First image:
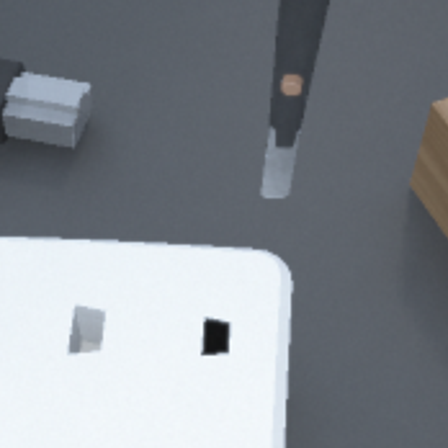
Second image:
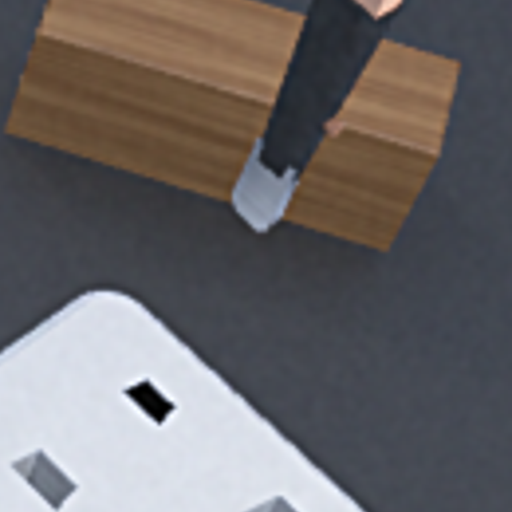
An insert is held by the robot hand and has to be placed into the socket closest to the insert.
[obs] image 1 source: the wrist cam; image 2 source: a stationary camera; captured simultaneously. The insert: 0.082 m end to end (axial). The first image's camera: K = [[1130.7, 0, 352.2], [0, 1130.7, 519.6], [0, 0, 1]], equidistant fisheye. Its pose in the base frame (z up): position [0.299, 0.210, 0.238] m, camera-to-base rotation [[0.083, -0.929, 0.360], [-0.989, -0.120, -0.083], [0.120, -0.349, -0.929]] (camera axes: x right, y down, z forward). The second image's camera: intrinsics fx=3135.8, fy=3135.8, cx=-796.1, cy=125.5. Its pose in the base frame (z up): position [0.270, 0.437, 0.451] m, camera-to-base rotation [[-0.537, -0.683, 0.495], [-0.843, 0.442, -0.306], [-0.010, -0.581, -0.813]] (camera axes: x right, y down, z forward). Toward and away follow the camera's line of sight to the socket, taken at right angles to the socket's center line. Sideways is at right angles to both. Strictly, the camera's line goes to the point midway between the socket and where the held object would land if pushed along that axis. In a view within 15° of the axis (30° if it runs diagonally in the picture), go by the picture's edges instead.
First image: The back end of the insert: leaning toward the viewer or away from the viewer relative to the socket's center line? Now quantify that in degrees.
1° away

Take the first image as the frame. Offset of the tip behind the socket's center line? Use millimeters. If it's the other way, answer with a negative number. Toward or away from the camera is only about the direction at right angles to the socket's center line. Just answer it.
0.8

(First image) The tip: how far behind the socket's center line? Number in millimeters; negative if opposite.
0.8

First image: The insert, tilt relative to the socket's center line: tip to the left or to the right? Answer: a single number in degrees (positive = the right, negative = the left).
-1
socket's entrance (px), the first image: x=216, y=337
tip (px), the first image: x=275, y=188
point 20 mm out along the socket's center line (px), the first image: x=218, y=264
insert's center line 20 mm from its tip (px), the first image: x=291, y=78
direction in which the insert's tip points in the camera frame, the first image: [-0.14, 0.36, 0.92]
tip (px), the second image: x=253, y=217
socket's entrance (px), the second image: x=150, y=400
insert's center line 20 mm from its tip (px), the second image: x=299, y=120
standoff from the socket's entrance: 36.8 mm
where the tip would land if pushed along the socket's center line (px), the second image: x=181, y=370
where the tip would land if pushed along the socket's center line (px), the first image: x=260, y=335
